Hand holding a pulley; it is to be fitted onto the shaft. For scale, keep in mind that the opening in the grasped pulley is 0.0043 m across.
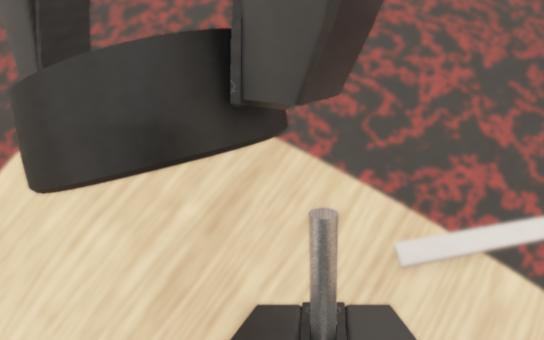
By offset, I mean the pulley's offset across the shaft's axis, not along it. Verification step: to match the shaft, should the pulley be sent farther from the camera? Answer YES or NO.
NO

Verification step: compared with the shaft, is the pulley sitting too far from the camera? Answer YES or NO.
YES

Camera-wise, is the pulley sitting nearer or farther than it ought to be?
farther

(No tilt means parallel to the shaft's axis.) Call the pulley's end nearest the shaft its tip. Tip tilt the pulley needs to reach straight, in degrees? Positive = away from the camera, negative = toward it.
+6°

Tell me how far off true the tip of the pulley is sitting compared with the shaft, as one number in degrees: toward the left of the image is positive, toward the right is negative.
-5°

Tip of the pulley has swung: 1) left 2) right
2

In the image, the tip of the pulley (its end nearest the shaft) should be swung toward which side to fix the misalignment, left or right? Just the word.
left

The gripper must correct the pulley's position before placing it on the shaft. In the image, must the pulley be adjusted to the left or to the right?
To the right

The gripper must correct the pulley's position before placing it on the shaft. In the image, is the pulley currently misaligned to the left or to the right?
To the left
